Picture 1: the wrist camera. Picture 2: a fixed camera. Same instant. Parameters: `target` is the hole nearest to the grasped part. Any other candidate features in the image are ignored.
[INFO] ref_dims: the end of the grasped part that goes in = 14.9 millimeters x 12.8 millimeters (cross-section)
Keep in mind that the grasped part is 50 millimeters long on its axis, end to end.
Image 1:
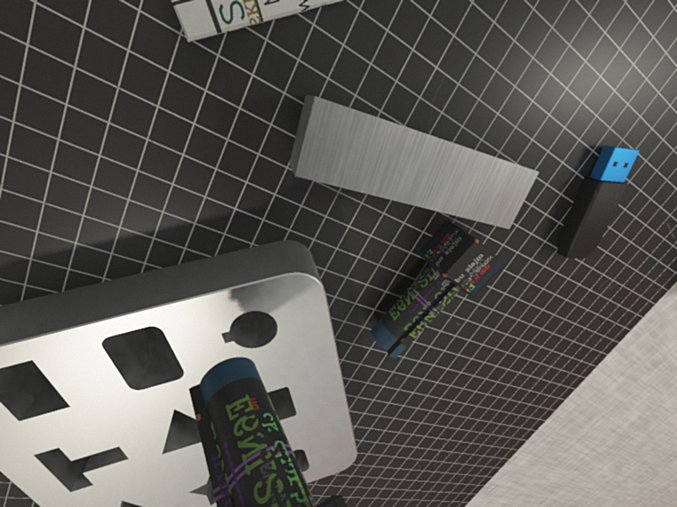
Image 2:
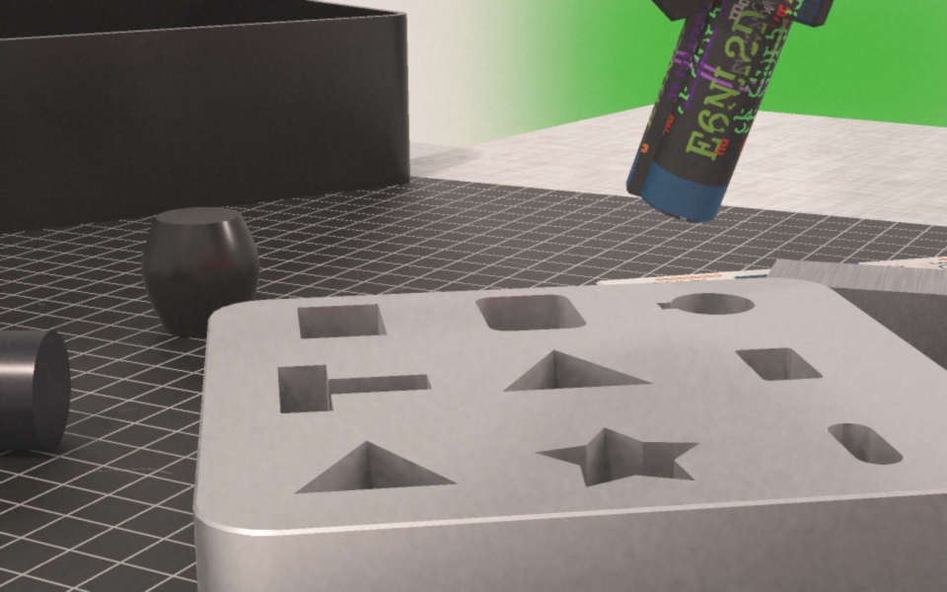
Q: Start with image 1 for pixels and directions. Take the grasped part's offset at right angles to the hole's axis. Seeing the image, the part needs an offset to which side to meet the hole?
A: The right
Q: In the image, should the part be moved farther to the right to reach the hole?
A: Yes
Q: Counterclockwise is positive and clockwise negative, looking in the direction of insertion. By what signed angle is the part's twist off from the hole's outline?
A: -9°
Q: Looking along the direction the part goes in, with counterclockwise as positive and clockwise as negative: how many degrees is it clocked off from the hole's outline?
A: -9°
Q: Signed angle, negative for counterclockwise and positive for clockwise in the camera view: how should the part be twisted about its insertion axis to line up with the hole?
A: -9°
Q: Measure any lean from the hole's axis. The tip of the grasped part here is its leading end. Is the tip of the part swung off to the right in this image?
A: No.
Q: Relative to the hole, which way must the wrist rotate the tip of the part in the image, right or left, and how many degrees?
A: Right, 19 degrees
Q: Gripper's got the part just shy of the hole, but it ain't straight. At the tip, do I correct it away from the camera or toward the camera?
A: Away
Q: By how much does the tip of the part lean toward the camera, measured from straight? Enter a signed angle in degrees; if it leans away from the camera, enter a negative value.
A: 7°
